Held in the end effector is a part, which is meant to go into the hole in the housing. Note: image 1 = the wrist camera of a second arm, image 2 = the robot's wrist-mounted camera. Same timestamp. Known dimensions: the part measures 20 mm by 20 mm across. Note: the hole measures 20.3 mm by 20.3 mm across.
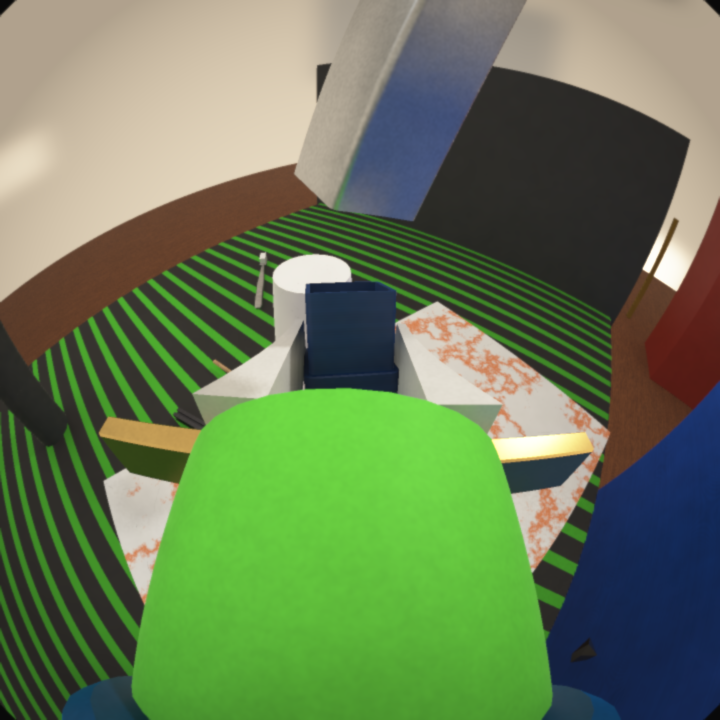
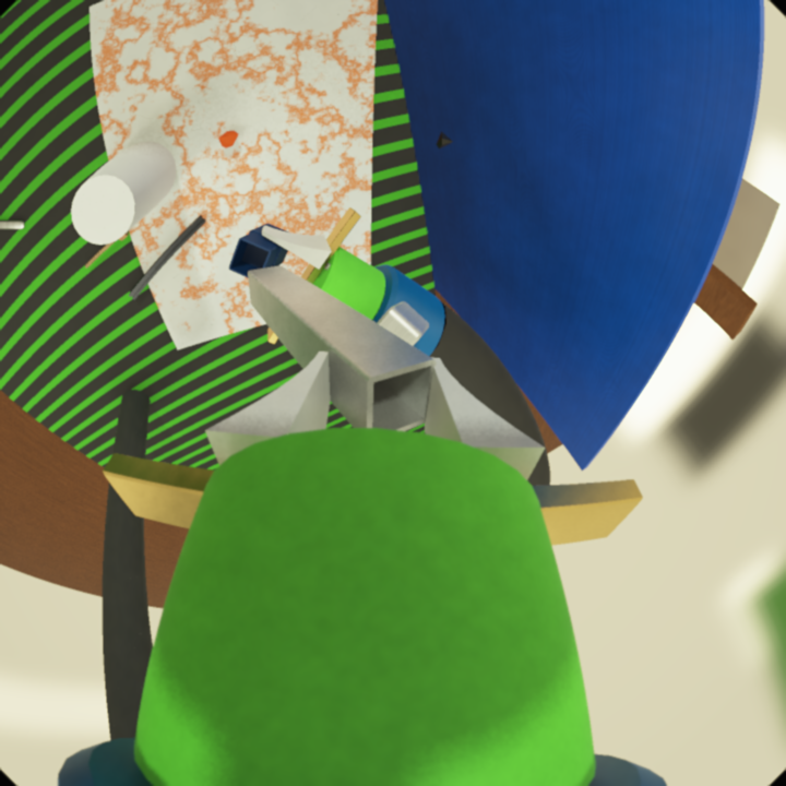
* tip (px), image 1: (353, 194)
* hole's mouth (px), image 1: (346, 286)
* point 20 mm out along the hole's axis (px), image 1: (346, 214)
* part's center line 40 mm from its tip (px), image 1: (429, 20)
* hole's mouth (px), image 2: (248, 260)
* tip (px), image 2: (266, 285)
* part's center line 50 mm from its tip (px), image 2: (295, 310)
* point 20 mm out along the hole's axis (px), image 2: (236, 268)
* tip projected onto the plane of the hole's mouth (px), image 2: (277, 274)
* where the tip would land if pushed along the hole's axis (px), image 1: (353, 298)
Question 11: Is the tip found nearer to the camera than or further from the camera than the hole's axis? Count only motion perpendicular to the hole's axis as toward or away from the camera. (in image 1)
nearer
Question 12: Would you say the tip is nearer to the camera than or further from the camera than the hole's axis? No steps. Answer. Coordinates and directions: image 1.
nearer
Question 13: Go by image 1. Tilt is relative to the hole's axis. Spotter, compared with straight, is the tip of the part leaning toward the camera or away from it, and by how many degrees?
Away from the camera, 27°
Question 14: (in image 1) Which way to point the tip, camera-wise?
Toward the camera.
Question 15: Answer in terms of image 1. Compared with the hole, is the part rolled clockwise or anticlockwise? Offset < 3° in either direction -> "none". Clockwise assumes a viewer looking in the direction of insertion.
anticlockwise
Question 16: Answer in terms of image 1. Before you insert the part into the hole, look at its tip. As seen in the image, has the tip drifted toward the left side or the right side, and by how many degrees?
The left side, 19 degrees
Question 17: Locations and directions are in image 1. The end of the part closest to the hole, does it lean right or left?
It leans left.
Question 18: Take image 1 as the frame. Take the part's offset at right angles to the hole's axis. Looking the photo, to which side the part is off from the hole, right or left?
Right
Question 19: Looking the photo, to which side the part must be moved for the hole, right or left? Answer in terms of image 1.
Left
